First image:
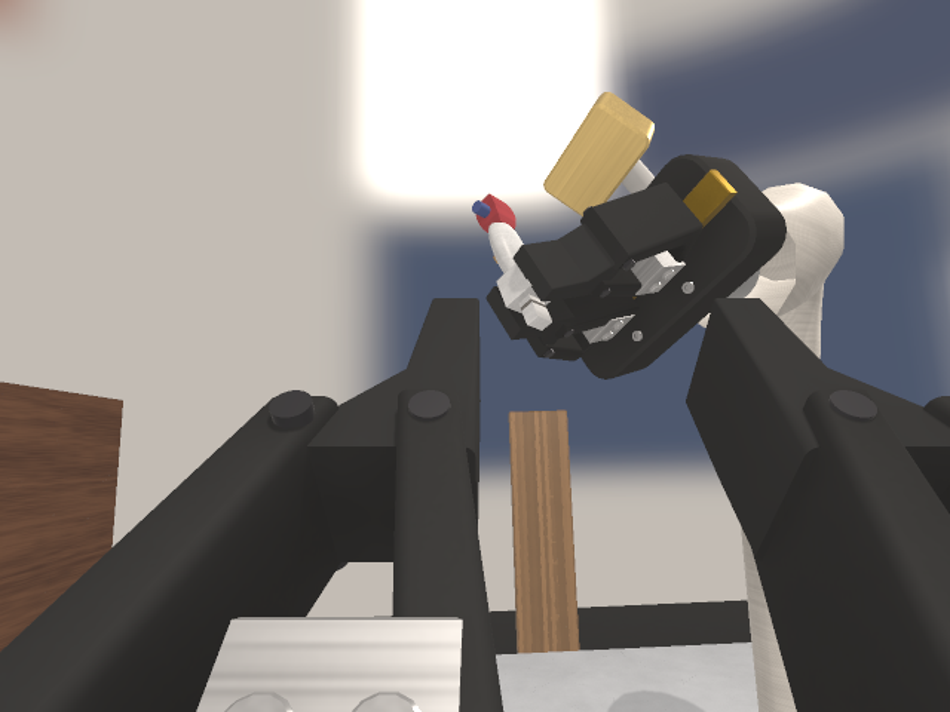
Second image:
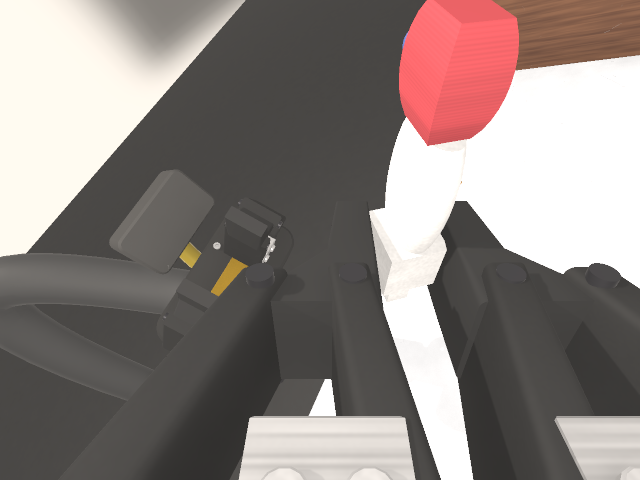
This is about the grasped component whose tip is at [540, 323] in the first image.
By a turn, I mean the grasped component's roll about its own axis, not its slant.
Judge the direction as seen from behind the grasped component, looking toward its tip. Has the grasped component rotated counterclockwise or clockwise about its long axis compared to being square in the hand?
counterclockwise

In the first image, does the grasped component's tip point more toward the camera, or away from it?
toward

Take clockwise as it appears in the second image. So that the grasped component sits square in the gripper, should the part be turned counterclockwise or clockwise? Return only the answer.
clockwise

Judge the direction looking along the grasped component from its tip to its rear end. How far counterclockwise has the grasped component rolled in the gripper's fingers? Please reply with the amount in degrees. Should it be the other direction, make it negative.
-16

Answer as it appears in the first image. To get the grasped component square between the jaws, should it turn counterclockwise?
yes
